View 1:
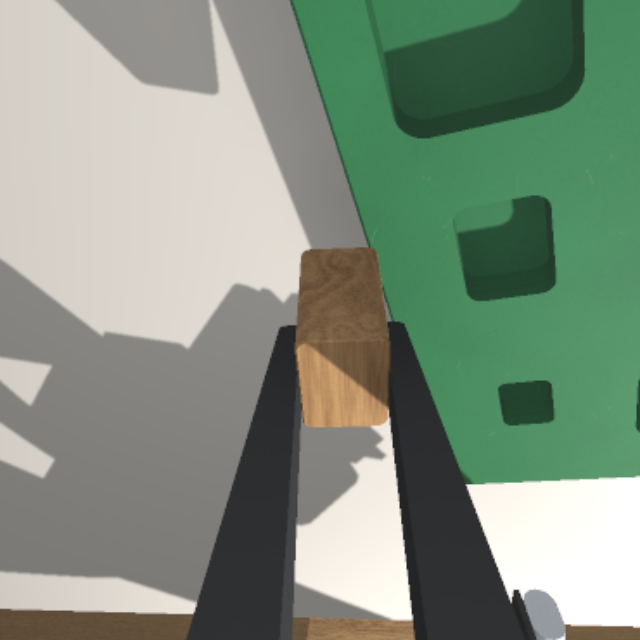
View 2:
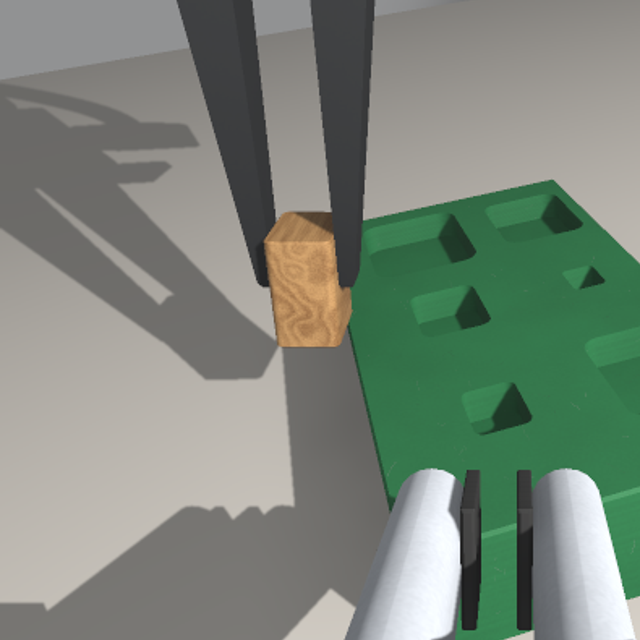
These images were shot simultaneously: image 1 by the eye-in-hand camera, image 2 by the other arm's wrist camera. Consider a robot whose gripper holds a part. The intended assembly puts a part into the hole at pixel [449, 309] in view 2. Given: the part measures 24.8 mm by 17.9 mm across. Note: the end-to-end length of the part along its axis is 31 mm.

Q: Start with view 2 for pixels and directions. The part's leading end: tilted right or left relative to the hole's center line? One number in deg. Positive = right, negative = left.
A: -8

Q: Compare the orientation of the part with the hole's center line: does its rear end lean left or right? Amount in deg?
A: 8° right

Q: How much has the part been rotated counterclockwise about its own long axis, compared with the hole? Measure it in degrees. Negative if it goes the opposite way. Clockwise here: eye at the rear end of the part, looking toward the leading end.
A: -15

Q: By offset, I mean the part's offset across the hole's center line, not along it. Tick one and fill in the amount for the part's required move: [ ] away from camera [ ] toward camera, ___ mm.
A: Away from camera, 1.4 mm

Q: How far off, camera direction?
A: 1.4 mm too close to the camera.

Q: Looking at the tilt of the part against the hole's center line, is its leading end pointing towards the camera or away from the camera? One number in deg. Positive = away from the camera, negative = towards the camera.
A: -1

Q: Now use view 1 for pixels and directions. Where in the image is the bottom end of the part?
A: (340, 290)

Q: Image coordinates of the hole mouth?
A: (505, 252)

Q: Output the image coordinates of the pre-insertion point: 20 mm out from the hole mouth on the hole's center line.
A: (518, 311)

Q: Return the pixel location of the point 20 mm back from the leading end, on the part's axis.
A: (342, 346)

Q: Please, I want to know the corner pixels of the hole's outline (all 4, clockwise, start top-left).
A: (450, 210), (550, 192), (557, 291), (468, 303)

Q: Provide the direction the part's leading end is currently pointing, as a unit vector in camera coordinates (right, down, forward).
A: [-0.01, -0.59, 0.81]

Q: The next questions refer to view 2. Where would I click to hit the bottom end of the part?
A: (316, 328)

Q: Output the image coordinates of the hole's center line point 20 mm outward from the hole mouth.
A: (438, 250)

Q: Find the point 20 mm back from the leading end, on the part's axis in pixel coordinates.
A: (309, 264)

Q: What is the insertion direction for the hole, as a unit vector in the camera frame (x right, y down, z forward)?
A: [0.12, 0.86, 0.50]

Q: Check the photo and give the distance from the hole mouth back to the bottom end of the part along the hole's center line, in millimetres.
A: 4.5

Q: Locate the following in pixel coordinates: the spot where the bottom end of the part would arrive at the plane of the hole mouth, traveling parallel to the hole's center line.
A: (319, 340)

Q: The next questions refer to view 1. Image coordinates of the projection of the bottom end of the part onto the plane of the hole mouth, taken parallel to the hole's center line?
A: (342, 278)
